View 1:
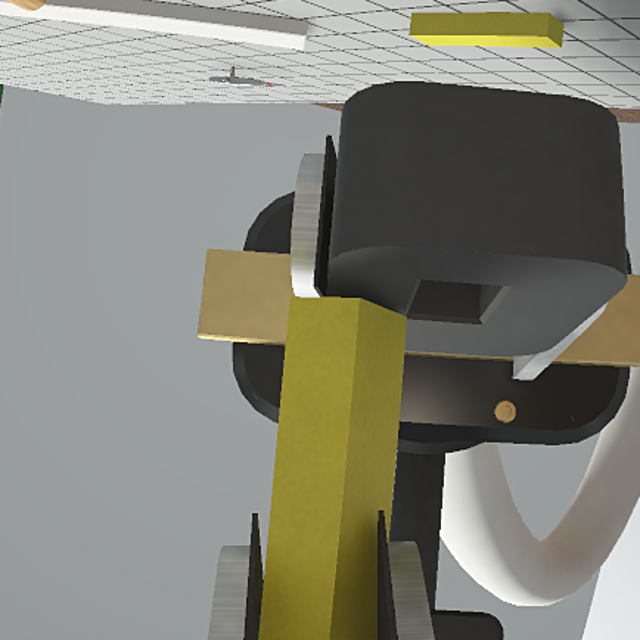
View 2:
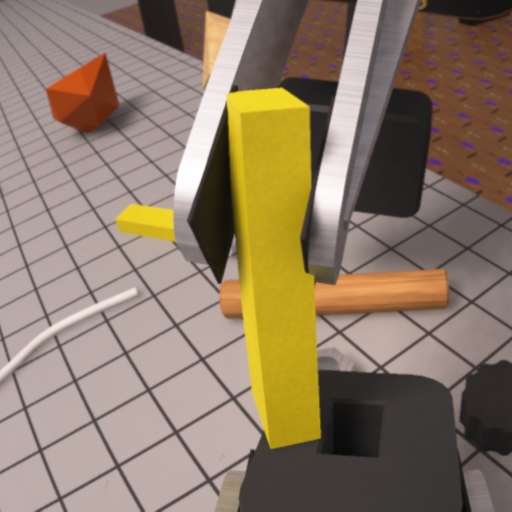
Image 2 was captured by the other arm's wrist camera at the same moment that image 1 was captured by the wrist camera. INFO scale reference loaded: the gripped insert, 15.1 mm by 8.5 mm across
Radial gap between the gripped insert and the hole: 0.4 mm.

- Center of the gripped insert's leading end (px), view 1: (351, 307)
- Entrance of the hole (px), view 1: (453, 304)
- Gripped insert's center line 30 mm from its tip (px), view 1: (329, 561)
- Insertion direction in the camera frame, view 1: [0.10, -0.93, 0.36]
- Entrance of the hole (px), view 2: (354, 425)
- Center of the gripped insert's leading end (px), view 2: (284, 414)
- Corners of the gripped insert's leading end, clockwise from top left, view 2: (252, 392), (297, 384), (320, 438), (270, 449)
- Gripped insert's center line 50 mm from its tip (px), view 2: (264, 125)
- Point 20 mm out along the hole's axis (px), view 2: (355, 321)
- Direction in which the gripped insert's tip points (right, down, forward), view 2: [0.00, 0.92, 0.39]
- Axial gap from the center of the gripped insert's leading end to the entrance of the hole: 1 mm
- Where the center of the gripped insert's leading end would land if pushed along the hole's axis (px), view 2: (285, 420)
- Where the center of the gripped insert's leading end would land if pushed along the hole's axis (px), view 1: (352, 296)

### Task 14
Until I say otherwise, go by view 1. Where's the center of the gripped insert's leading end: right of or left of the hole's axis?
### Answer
Left

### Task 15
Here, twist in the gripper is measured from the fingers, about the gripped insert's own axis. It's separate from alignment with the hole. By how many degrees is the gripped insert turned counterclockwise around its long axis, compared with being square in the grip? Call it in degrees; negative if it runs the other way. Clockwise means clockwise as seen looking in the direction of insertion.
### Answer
+26

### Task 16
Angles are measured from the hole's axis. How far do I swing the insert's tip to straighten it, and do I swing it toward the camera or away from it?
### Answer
8°, away from the camera

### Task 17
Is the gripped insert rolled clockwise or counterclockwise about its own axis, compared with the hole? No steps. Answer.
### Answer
Counterclockwise

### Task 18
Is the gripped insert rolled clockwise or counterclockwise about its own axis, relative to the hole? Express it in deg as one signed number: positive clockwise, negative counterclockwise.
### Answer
-25

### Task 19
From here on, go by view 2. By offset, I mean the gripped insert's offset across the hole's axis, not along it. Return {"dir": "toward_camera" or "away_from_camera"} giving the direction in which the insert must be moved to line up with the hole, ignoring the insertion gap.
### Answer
{"dir": "toward_camera"}

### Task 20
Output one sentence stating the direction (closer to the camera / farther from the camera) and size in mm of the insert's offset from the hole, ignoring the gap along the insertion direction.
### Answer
The insert is 2 mm farther from the camera.
